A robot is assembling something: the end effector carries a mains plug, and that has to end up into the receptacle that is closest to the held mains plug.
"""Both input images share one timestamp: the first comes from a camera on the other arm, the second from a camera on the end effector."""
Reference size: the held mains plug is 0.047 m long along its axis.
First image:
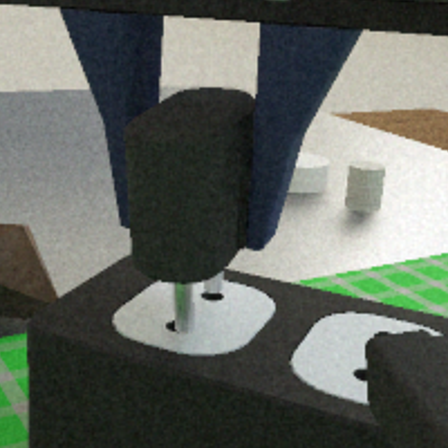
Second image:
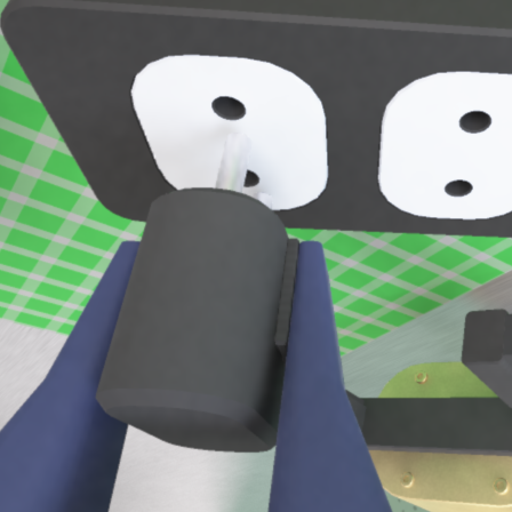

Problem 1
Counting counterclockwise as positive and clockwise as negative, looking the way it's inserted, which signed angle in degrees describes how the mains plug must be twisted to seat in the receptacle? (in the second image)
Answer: -4°
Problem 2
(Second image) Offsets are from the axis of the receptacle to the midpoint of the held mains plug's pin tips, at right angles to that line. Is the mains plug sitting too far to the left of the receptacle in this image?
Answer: No
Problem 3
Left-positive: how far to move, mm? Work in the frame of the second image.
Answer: 3.4 mm
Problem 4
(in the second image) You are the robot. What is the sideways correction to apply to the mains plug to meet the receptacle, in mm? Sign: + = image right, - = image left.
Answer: -3.4 mm
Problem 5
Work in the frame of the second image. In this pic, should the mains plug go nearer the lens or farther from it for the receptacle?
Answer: Nearer
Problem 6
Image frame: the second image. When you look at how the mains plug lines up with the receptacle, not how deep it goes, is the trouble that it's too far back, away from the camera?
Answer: Yes
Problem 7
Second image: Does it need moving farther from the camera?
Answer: No.
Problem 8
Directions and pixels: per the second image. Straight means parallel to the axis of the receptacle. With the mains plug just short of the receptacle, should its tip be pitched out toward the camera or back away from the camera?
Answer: Back away from the camera
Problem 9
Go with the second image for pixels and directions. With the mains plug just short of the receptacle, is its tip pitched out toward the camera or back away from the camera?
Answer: Out toward the camera
